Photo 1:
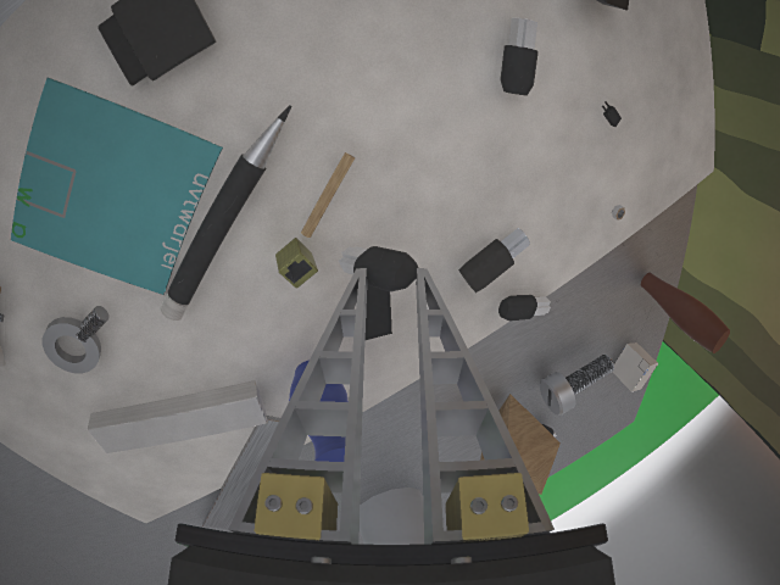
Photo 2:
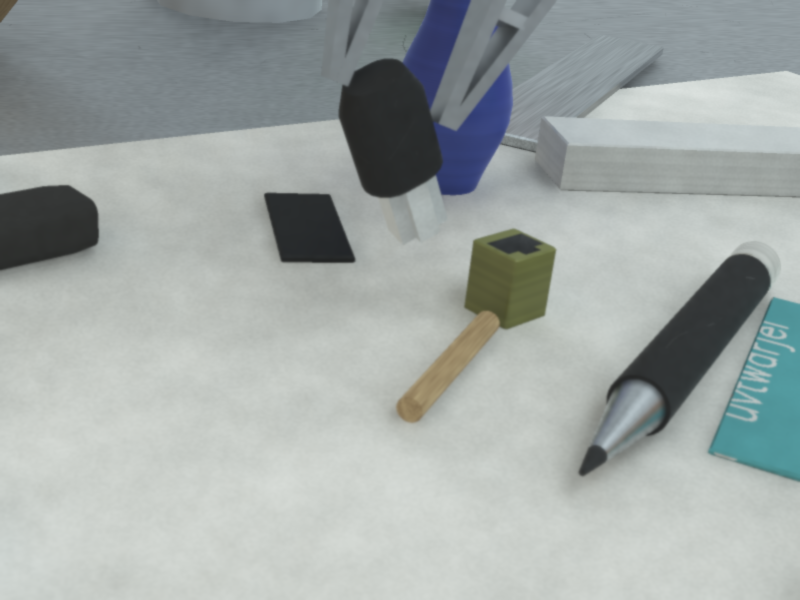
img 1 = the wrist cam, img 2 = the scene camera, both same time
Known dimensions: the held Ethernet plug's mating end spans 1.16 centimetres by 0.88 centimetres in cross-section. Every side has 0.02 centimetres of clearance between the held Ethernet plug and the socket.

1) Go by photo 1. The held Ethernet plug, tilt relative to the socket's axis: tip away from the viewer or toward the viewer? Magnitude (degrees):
10° away
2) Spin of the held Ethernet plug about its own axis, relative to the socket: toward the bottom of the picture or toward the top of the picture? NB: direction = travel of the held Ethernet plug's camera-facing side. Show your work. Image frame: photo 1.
Across its tip, its midline runs from (340, 266) to (358, 252)
Matched to the socket, that would run from (342, 268) to (357, 249)
So it's rolled about 14° toward the top of the picture
=> up
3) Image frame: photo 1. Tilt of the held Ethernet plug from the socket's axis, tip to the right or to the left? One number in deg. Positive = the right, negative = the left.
-25
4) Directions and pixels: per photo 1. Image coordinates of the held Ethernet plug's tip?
(349, 259)
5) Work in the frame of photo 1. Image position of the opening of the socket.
(298, 271)
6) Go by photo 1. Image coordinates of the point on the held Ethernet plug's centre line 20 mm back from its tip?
(376, 266)
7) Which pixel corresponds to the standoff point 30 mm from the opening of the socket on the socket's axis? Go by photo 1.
(309, 308)
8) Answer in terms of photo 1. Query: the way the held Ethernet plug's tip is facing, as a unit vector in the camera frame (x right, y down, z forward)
[-0.64, -0.20, 0.74]
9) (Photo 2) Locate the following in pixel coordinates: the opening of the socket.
(515, 243)
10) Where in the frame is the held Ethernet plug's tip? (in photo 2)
(418, 226)
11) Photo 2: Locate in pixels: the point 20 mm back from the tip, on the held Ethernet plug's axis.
(397, 154)
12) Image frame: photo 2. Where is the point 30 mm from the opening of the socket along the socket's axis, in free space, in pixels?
(534, 117)
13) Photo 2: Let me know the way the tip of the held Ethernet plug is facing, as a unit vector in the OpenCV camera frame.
[0.23, 0.70, 0.68]
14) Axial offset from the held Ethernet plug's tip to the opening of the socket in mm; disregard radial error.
5.7 mm
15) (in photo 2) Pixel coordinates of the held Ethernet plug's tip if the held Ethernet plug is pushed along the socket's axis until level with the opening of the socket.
(415, 249)
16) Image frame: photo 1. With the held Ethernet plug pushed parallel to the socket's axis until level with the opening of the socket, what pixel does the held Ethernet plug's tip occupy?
(346, 253)
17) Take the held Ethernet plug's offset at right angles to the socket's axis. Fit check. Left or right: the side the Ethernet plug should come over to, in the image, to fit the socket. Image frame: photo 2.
Right
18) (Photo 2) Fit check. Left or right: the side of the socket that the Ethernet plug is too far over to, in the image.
Left
